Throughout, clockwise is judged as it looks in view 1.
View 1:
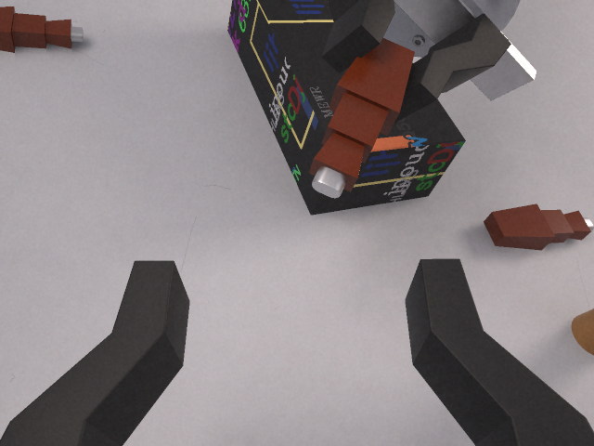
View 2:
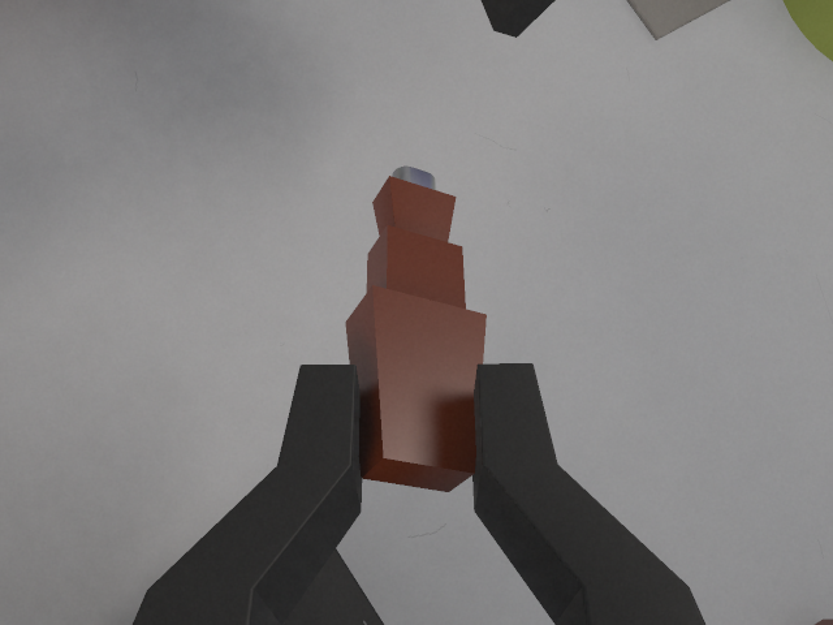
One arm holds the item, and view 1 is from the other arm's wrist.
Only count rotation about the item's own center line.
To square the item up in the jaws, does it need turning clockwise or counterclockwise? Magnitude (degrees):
25.4 degrees clockwise
